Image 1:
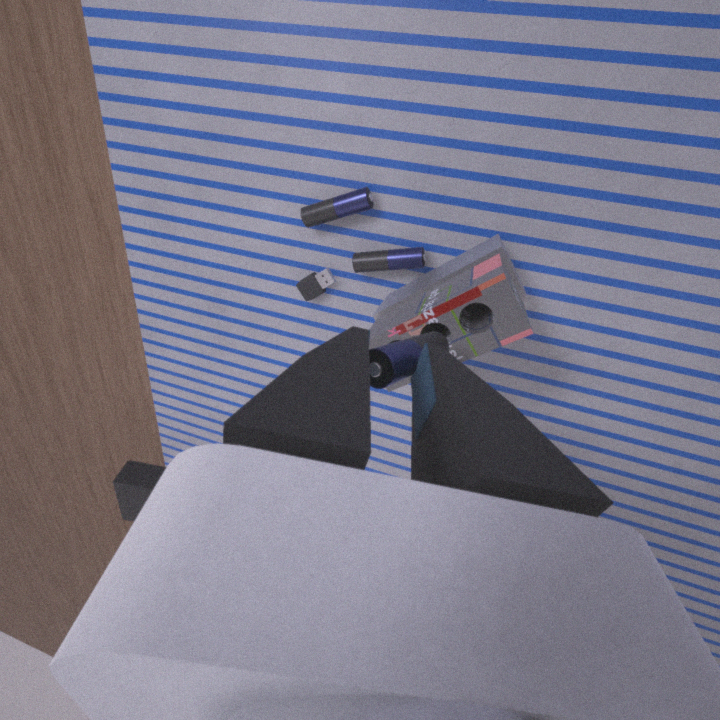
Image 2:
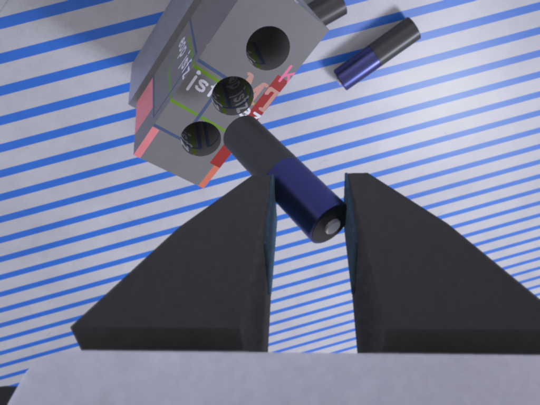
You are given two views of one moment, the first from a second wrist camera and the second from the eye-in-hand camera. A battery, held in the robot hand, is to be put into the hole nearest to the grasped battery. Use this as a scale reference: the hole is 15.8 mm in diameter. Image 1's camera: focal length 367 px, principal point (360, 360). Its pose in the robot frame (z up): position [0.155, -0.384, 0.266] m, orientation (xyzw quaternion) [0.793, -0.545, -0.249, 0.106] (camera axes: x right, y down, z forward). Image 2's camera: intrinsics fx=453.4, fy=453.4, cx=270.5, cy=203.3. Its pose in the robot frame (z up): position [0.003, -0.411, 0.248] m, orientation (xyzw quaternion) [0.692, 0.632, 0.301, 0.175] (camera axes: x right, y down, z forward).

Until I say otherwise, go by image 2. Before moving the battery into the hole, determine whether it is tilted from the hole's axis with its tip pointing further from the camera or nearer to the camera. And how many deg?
nearer, 11 degrees
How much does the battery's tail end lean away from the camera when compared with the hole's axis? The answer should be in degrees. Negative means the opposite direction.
11
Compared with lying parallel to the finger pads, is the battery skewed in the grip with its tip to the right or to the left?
left
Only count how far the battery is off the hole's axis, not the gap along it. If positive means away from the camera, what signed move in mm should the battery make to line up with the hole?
-3.9 mm
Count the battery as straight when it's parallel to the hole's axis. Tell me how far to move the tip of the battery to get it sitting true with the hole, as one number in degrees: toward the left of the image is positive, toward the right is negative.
-20°
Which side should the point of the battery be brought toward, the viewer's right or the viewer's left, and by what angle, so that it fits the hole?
The viewer's right, 20°
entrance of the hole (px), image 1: (435, 337)
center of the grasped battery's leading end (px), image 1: (434, 347)
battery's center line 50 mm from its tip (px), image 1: (375, 369)
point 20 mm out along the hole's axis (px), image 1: (430, 353)
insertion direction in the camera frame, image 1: [0.28, -0.44, 0.85]
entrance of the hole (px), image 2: (232, 96)
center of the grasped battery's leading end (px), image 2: (241, 133)
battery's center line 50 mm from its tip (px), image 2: (331, 225)
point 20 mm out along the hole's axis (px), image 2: (240, 122)
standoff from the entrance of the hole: 20.4 mm
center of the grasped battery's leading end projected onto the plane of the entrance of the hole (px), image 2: (233, 106)
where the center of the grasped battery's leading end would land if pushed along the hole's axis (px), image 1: (438, 330)
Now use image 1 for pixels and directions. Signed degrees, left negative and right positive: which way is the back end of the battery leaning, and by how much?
-20°
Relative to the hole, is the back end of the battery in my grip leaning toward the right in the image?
No
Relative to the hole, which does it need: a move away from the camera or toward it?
away
